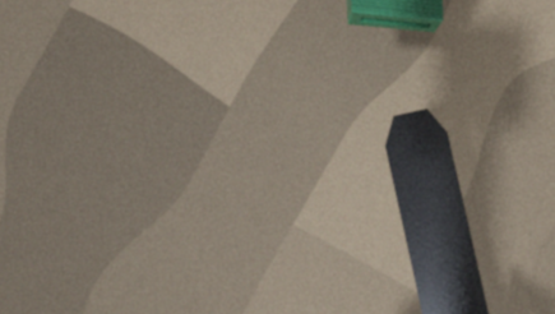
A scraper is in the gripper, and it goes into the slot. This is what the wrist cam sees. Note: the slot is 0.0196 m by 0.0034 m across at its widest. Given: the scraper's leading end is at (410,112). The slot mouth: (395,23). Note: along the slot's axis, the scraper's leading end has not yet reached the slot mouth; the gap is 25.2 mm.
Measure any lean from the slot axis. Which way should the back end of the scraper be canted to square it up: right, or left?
It should be canted left.

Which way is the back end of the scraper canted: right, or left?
It's canted right.

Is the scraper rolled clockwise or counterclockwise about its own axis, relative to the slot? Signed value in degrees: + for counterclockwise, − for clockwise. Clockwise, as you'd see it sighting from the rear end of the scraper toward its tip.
20

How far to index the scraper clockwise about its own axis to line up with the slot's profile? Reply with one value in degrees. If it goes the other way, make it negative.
20

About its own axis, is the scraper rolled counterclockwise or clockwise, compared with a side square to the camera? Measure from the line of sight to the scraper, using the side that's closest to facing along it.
Counterclockwise

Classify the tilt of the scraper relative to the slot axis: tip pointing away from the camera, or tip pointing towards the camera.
Away

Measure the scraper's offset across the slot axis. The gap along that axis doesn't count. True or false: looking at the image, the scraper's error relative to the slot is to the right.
True

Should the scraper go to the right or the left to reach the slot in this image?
The left

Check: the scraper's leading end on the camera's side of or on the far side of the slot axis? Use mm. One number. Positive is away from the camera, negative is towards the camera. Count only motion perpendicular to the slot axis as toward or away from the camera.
0.9
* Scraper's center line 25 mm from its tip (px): (429,197)
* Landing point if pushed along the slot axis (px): (405,24)
